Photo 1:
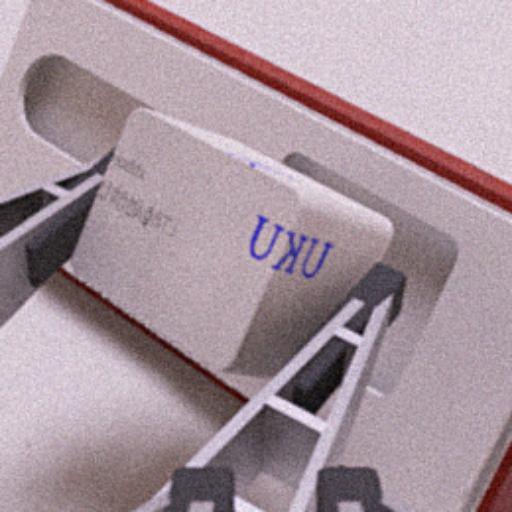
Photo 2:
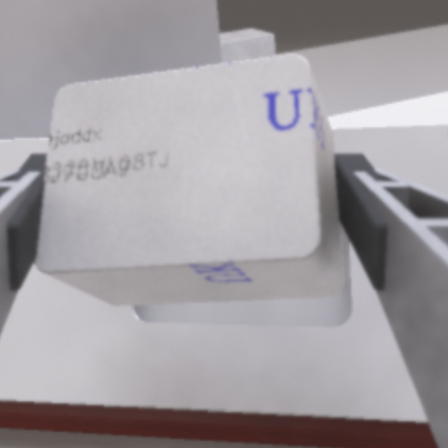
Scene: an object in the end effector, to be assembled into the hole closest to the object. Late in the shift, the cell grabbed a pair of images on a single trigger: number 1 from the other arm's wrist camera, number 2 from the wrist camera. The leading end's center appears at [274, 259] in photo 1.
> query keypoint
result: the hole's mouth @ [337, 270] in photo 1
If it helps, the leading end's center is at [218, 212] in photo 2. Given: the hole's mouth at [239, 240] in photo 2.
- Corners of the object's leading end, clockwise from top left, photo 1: [230, 137], [399, 224], [322, 392], [164, 289]
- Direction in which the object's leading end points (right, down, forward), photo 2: [0.30, 0.46, 0.83]
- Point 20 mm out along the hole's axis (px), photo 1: [288, 265]
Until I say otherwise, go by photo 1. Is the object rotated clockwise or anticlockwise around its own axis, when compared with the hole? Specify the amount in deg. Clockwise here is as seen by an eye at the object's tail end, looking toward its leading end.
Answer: 2° anticlockwise
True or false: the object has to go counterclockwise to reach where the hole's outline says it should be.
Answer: False.
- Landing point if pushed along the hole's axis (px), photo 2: [238, 236]
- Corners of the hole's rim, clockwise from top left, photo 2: [142, 165], [345, 160], [353, 327], [129, 321]
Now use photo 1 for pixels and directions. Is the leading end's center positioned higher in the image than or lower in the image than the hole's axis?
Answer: Higher
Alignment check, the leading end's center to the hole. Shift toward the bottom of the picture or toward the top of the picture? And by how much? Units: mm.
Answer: 0.9 mm down
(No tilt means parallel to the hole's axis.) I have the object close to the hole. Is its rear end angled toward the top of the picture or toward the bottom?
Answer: Top
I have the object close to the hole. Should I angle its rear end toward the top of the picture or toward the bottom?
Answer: Bottom
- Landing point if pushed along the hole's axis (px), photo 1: [338, 266]
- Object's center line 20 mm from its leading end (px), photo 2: [191, 182]
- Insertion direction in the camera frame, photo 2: [0.22, 0.41, 0.88]
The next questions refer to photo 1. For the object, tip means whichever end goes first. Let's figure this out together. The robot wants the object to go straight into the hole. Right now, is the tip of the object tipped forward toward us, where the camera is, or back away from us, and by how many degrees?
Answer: Forward toward us, 3 degrees.
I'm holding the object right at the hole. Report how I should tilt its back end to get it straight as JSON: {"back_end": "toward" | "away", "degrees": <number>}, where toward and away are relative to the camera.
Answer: {"back_end": "toward", "degrees": 3}
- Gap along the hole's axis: 25.9 mm
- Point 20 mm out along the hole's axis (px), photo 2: [224, 222]
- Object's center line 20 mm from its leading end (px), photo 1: [215, 243]
